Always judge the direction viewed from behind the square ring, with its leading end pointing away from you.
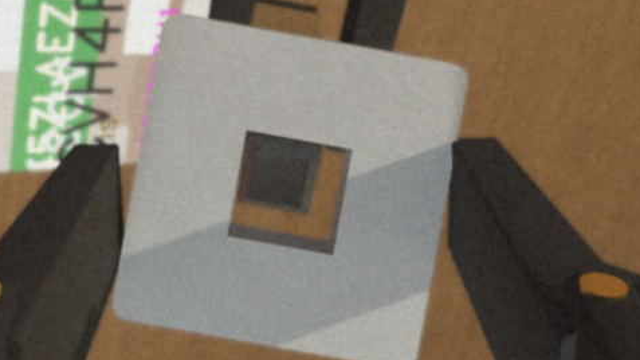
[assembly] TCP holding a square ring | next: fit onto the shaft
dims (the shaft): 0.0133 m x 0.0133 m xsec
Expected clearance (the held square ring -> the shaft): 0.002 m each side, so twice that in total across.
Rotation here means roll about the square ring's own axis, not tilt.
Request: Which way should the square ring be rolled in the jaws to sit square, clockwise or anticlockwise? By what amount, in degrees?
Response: 12 degrees anticlockwise
